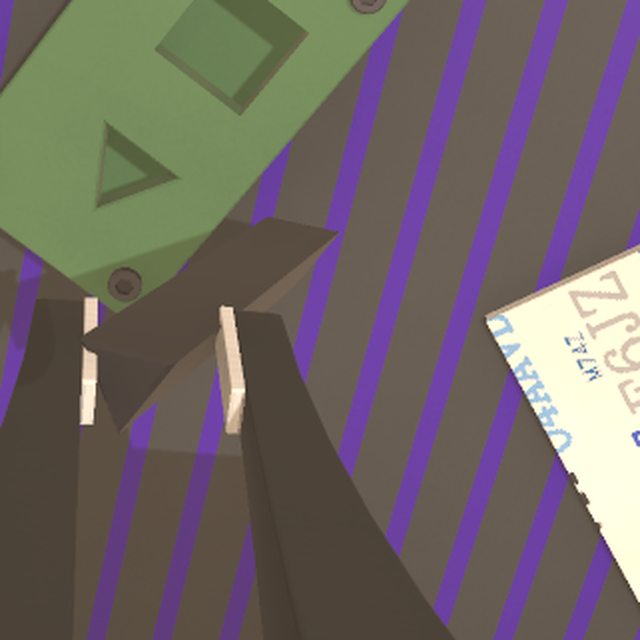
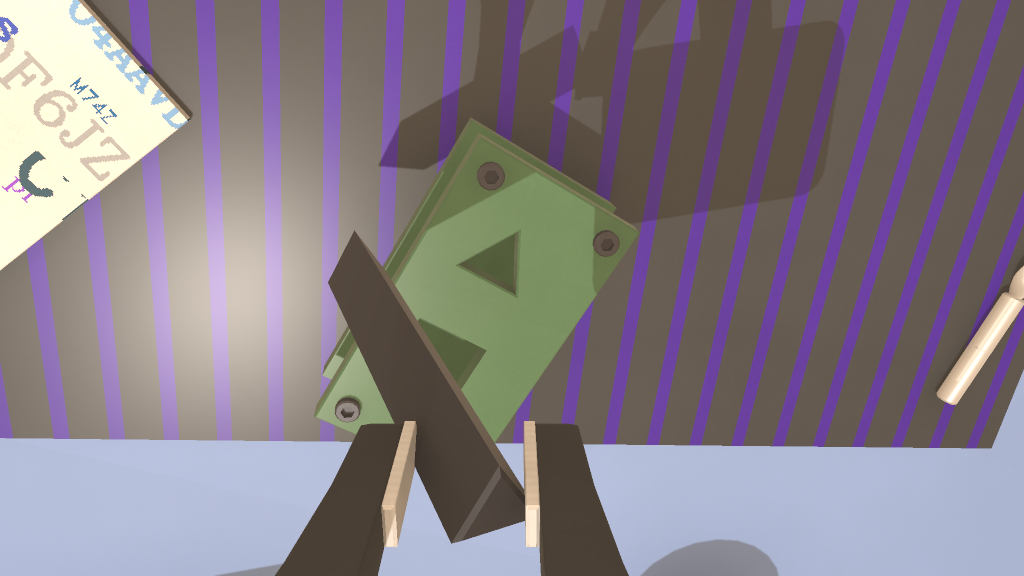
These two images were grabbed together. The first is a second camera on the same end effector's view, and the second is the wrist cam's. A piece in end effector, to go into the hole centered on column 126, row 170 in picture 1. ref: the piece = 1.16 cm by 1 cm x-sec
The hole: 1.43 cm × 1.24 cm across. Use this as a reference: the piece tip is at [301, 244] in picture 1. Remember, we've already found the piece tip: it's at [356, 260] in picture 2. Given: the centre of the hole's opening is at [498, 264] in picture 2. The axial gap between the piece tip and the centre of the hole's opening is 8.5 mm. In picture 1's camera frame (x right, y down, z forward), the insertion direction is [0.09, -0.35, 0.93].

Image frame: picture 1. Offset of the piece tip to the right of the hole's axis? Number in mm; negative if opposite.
28.8
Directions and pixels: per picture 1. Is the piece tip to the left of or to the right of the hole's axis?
Right
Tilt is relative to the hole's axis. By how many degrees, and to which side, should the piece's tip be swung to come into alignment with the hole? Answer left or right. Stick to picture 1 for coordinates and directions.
17 degrees, left
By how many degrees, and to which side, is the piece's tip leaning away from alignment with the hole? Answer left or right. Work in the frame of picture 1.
17 degrees, right
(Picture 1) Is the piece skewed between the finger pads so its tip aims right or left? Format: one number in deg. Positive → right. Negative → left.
24
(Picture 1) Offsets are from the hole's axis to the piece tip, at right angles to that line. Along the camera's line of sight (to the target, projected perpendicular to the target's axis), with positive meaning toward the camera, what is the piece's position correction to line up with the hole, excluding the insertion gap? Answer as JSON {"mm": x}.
{"mm": 2.9}
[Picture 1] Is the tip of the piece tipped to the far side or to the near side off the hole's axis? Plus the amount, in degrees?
Far side, 5°
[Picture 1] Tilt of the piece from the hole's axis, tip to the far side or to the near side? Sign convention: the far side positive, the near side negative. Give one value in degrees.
5
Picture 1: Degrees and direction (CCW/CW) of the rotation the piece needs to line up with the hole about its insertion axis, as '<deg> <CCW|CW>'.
32 CW
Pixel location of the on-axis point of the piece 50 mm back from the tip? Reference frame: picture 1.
[185, 331]
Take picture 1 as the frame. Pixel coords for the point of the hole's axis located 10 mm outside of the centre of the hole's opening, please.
[117, 192]
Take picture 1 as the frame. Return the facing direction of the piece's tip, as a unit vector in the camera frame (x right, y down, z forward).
[0.36, -0.19, 0.91]
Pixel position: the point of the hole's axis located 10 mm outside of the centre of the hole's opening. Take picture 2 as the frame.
[504, 282]
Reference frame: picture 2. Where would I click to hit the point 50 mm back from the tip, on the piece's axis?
[443, 414]
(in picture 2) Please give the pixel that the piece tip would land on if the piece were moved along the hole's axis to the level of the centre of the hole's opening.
[358, 246]
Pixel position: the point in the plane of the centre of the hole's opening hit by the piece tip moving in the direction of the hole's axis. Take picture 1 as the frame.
[302, 224]
